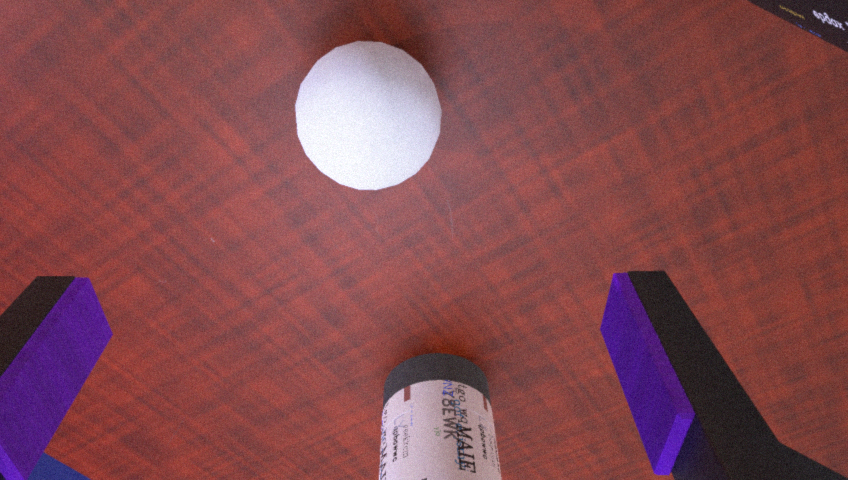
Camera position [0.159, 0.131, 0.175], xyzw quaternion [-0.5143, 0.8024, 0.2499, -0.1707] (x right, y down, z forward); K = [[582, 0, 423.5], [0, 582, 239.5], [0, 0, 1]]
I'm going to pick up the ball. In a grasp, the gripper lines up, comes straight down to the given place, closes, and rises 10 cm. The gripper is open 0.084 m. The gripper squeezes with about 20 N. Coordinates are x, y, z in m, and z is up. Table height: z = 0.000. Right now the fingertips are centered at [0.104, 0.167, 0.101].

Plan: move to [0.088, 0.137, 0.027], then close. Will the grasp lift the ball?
No.

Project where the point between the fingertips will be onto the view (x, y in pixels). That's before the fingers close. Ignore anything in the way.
[501, 127]
